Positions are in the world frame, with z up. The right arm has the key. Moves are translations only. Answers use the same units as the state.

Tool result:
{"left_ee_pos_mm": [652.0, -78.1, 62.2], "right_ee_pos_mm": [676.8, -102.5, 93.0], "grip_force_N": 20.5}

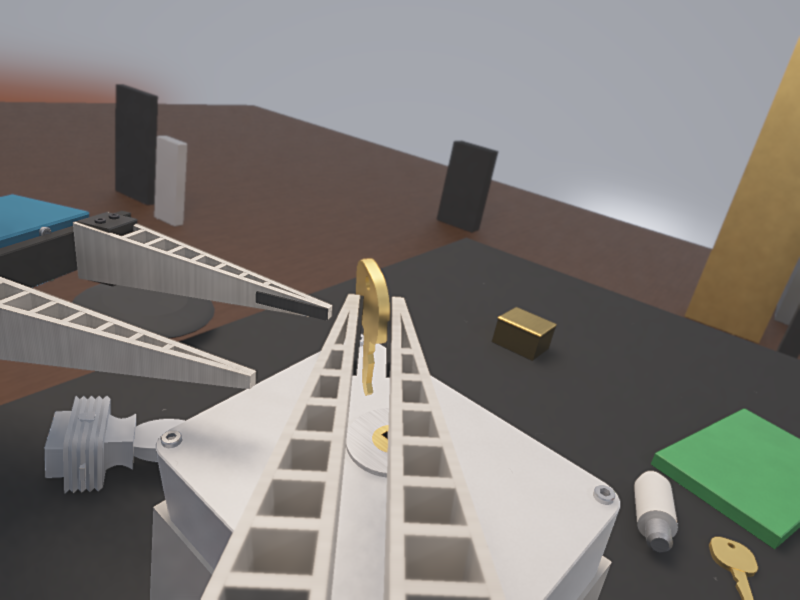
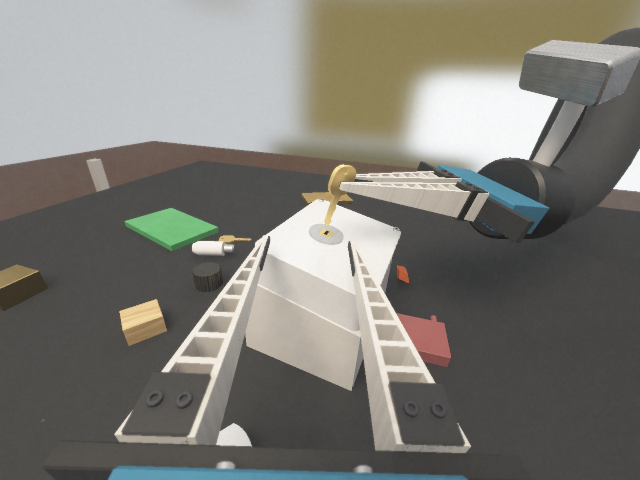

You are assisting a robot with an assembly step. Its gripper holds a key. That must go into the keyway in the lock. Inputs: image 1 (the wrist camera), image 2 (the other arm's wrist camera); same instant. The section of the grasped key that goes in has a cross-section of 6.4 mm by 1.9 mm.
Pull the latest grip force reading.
20.5 N
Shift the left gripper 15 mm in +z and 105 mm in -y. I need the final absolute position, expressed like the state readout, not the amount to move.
[652.0, -183.1, 77.2]
